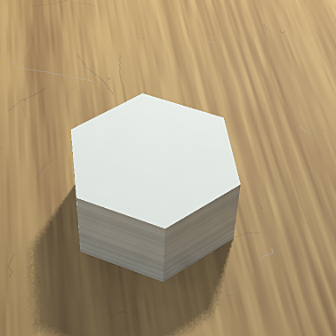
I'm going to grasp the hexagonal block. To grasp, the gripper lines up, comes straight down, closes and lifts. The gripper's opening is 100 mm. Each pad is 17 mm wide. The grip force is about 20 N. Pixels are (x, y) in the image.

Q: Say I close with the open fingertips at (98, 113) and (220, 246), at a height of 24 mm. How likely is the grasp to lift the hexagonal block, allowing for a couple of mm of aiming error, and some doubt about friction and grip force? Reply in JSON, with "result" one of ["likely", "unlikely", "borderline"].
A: {"result": "likely"}
